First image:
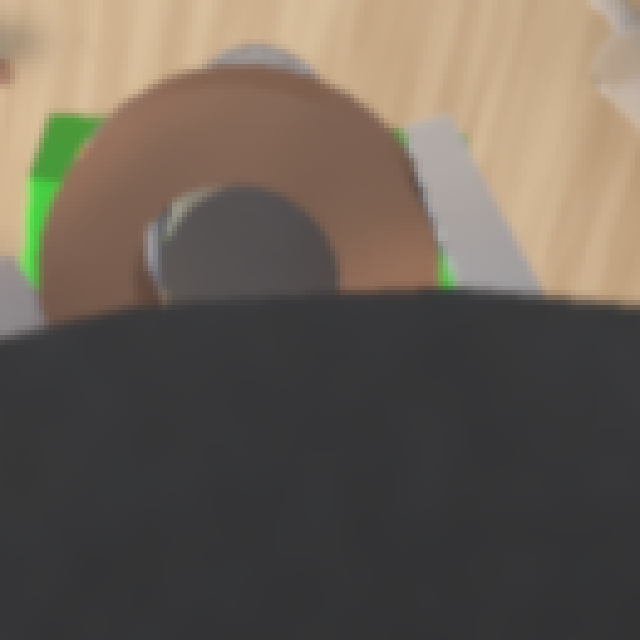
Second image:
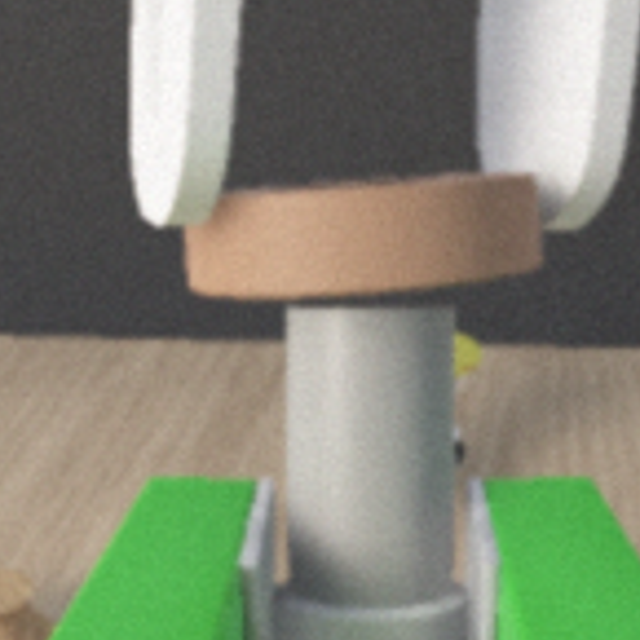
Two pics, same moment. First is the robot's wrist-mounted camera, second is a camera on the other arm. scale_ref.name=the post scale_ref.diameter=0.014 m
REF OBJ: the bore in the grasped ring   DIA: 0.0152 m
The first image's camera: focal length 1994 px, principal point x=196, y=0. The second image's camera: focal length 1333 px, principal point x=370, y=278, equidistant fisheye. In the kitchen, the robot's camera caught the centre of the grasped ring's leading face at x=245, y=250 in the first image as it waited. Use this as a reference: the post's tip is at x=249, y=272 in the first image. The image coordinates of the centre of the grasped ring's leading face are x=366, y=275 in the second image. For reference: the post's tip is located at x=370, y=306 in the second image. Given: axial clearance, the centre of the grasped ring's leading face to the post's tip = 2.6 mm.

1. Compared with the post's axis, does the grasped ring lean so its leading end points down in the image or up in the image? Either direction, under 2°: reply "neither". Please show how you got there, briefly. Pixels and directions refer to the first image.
Leading end at x=245, y=250
10 mm back along its center line: x=233, y=294
If it were straight, that would be at x=243, y=283
The difference has a component of 11.1 px down in the image
At about 13.56 px/mm, that's 11.1 / 13.56 = 0.8 mm
Its back end leans asin(0.8 / 10) = 5° that way, so its leading end points up in the image
=> up
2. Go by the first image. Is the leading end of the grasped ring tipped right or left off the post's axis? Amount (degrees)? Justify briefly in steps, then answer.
Leading end at x=245, y=250
10 mm back along its center line: x=233, y=294
If it were straight, that would be at x=243, y=283
The difference has a component of 10.2 px left
At about 13.88 px/mm, that's 10.2 / 13.88 = 0.7 mm
Its back end leans asin(0.7 / 10) = 4° that way, so its leading end points right
=> right, 4°
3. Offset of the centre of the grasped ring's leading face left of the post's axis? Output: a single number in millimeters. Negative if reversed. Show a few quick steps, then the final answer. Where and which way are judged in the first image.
Leading end at x=245, y=250, post at x=249, y=272
Gap along the axis ≈ 2.6 mm
Pushed straight on, it lands at x=246, y=242
Its miss has a component of 3.7 px left
Scale that way ≈ 12.77 px/mm
Offset = 3.7 / 12.77 = 0.3 mm
=> 0.3
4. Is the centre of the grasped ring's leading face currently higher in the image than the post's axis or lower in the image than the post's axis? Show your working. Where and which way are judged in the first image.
Leading end at x=245, y=250, post at x=249, y=272
Gap along the axis ≈ 2.6 mm
Pushed straight on, it lands at x=246, y=242
Its miss has a component of 29.4 px up in the image
Scale that way ≈ 12.49 px/mm
Offset = 29.4 / 12.49 = 2.4 mm
=> higher
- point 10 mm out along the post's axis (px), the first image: x=248, y=306
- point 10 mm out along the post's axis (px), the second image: x=370, y=186
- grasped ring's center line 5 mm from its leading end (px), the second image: x=362, y=216
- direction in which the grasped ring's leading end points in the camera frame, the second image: [0.07, 0.99, 0.09]
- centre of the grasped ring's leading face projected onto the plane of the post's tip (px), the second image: x=366, y=305
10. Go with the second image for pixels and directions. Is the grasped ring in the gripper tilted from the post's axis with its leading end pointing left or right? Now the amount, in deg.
right, 4°
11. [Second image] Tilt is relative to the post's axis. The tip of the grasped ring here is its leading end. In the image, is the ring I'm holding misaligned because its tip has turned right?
Yes
